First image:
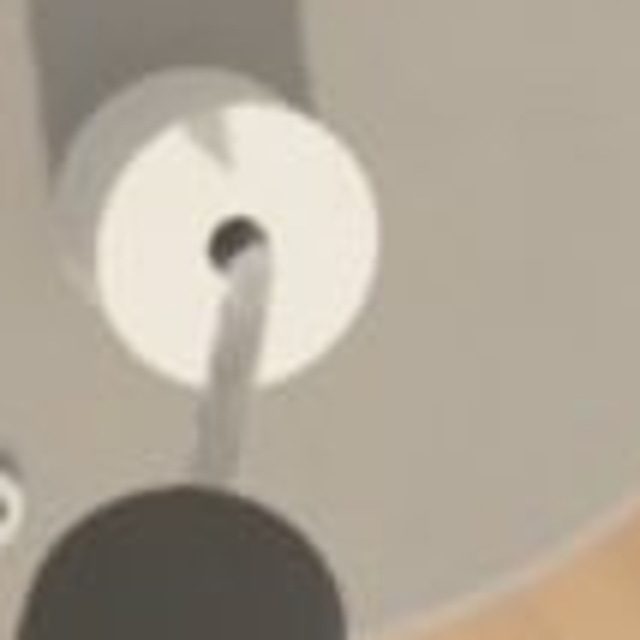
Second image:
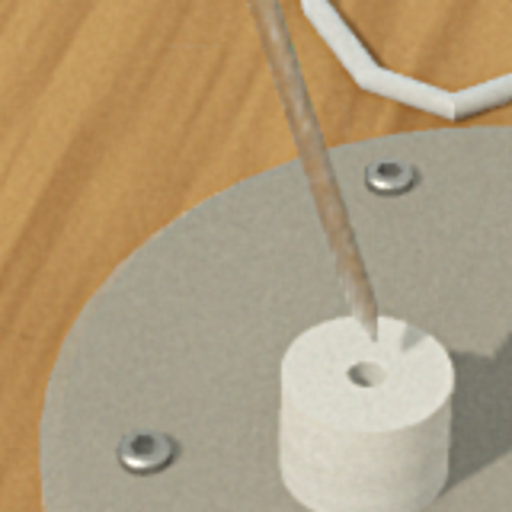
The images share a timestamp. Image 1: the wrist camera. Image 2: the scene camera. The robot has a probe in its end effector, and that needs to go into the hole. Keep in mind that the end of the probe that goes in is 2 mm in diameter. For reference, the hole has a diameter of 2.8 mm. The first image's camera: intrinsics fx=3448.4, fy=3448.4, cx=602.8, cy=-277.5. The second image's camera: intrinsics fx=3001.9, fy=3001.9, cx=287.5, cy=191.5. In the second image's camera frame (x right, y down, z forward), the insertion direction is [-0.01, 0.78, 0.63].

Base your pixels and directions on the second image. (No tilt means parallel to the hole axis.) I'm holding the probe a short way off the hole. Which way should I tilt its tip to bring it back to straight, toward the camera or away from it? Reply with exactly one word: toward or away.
away
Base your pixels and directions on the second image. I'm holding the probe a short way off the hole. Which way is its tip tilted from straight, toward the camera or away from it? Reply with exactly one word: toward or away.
toward
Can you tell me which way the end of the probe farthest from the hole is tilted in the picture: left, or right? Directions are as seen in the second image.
Left
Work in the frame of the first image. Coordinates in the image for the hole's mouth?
(239, 247)
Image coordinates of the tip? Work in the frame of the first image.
(255, 247)
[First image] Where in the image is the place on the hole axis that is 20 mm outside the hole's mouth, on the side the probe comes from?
(370, 365)
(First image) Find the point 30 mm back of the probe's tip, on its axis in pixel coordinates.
(196, 570)
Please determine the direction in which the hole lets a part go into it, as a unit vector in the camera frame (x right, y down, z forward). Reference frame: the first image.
[-0.35, -0.08, 0.93]
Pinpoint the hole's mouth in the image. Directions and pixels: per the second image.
(367, 372)
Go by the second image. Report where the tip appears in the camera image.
(375, 341)
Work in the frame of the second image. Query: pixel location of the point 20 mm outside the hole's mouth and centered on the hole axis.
(374, 156)
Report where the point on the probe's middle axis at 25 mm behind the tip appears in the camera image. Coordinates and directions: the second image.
(276, 41)
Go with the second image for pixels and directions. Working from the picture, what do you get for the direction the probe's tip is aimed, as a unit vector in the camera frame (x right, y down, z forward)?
[0.28, 0.84, 0.45]
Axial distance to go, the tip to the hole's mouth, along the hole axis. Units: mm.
2.7 mm
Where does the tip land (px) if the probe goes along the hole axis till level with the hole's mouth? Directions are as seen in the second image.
(374, 369)
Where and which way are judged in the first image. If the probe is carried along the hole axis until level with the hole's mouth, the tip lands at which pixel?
(239, 233)
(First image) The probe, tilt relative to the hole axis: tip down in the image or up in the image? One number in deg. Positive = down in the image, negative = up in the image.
-8
